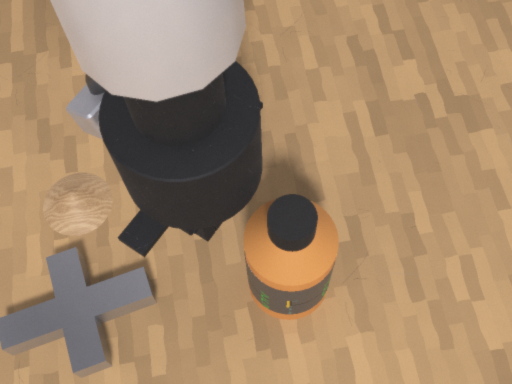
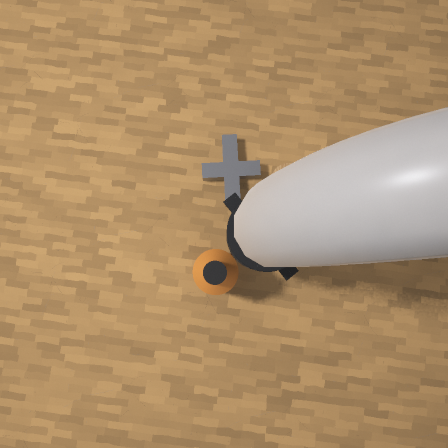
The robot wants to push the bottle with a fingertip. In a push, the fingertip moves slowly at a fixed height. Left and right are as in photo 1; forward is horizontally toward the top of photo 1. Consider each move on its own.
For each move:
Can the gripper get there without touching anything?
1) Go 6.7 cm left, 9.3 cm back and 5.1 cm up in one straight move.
Yes.
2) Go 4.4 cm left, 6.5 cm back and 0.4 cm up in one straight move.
No.
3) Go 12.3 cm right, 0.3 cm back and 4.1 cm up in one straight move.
No.
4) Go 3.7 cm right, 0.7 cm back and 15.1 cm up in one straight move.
Yes.
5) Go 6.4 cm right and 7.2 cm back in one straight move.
No.
